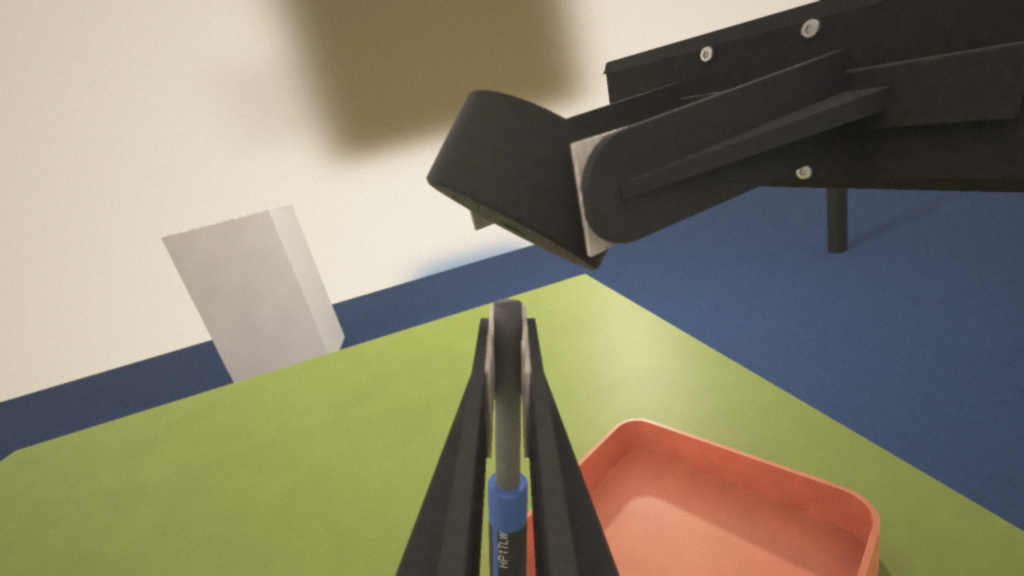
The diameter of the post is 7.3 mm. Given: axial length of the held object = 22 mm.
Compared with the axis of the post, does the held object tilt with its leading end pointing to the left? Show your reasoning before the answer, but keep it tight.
Leading end at (511,227)
20 mm back along its center line: (548,155)
If it were straight, that would be at (511,143)
The difference has a component of 37.9 px to the right
At about 4.11 px/mm, that's 37.9 / 4.11 = 9.2 mm
Its rear end leans asin(9.2 / 20) = 27° that way, so its leading end points to the left
Answer: Yes

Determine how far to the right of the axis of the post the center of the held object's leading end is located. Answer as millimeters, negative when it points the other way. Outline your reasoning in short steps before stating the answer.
Leading end at (511,227), post at (507,303)
Gap along the axis ≈ 18.9 mm
Pushed straight on, it lands at (511,298)
Its miss has a component of 3.2 px to the right
Scale that way ≈ 3.84 px/mm
Offset = 3.2 / 3.84 = 0.8 mm
Answer: 0.8

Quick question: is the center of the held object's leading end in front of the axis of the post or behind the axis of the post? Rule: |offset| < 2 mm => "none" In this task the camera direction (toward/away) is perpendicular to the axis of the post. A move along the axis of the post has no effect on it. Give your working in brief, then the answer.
Leading end at (511,227), post at (507,303)
Gap along the axis ≈ 18.9 mm
Pushed straight on, it lands at (511,298)
Its miss has a component of 4.7 px away from the viewer
Scale that way ≈ 1.27 px/mm
Offset = 4.7 / 1.27 = 3.7 mm
Answer: Behind

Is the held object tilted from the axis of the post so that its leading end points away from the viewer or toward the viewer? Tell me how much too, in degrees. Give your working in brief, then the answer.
If it were straight, the held object would be seen about 80° from end-on
It's seen about 93° from end-on
Its rear end leans 93 - 80 = 13° away from the viewer, so its leading end points toward the viewer
Answer: 13 degrees toward

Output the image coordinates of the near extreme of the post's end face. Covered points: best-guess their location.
(507,308)

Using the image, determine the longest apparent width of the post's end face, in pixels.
28

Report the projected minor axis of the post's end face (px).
10

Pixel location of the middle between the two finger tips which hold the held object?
(512,197)

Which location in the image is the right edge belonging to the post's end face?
(522,303)

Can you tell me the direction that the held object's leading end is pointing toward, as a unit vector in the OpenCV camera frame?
[-0.46, 0.89, 0.06]

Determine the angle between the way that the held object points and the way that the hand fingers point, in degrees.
47
